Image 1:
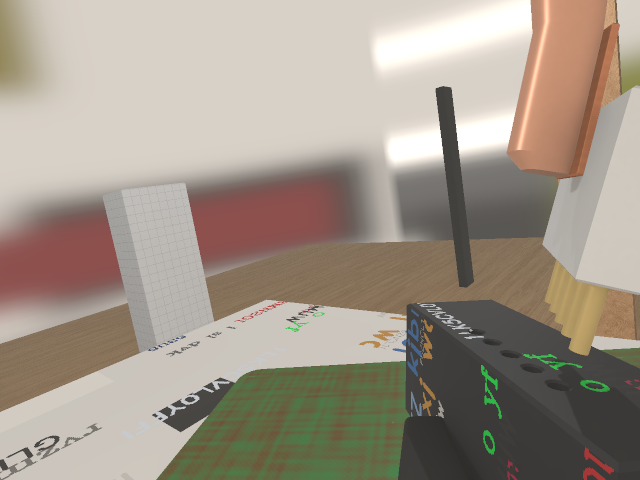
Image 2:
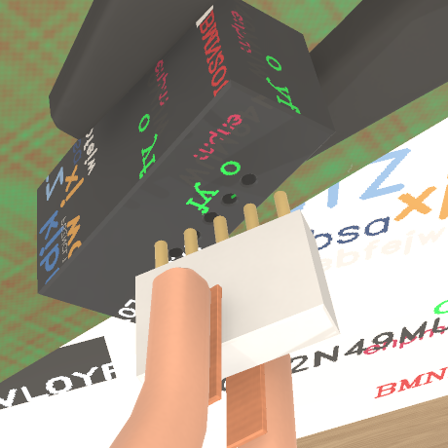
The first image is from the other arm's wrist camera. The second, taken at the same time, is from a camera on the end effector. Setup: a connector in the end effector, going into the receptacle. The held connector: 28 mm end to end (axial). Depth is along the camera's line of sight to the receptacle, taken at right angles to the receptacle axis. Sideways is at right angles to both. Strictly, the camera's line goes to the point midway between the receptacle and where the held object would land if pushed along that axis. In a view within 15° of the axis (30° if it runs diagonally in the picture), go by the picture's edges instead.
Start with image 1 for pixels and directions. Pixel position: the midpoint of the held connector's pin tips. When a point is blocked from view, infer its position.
[562, 322]
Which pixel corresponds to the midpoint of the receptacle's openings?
[510, 354]
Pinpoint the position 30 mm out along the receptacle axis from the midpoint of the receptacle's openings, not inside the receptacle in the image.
[519, 154]
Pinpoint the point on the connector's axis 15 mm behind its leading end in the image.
[594, 216]
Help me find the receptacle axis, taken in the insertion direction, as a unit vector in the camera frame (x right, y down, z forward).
[0.01, 0.99, 0.11]
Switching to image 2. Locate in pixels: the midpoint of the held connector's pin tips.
[219, 220]
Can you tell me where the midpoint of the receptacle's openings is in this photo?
[211, 218]
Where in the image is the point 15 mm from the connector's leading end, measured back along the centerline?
[228, 286]
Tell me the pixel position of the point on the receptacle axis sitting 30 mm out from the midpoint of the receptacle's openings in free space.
[239, 376]
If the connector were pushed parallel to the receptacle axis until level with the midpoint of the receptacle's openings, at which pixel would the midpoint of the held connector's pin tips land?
[214, 190]
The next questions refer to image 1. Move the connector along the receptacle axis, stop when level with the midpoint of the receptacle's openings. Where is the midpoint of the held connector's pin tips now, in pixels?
[560, 368]
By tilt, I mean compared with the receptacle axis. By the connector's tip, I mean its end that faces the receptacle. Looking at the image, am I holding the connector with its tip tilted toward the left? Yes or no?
Yes
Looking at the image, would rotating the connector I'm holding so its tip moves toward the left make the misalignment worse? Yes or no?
Yes
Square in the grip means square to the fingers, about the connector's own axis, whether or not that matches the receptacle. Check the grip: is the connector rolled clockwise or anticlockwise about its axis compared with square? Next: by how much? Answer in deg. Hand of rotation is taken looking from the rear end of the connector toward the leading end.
15.6 deg clockwise
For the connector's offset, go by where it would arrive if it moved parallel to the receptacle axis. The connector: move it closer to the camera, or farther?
Farther
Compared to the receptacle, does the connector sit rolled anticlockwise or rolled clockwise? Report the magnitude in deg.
29.4 deg clockwise
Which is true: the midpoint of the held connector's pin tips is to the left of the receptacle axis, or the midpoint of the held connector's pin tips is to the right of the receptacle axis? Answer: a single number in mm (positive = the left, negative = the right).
-6.4
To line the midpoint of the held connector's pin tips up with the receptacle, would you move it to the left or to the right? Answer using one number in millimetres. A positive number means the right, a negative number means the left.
-6.4
